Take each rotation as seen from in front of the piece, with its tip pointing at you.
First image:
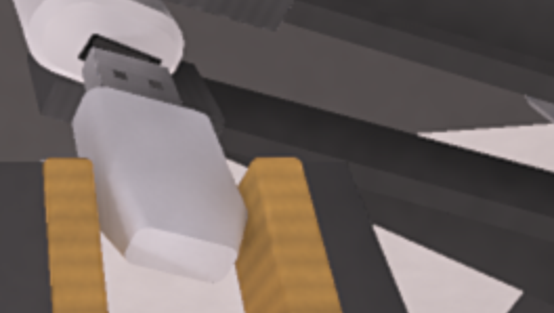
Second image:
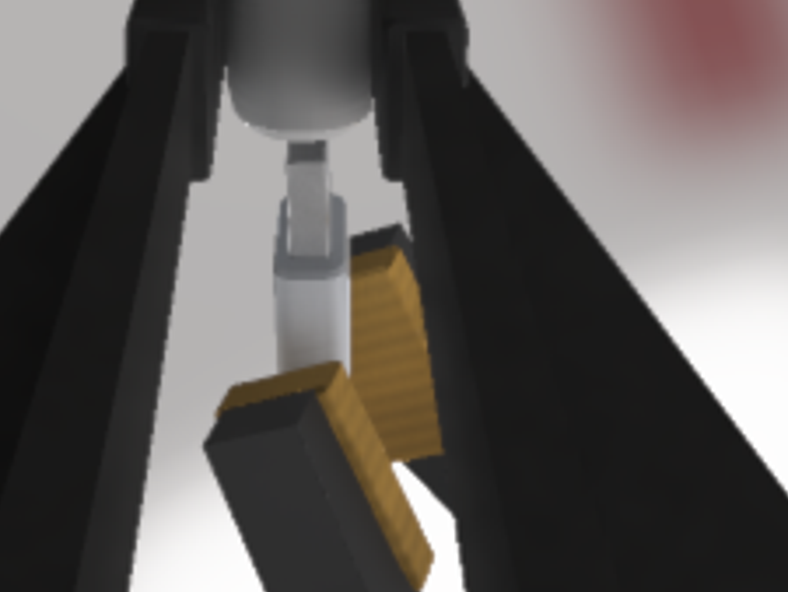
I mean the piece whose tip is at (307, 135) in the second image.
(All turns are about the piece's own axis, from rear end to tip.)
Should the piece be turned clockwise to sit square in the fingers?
Yes
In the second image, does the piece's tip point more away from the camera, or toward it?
Toward
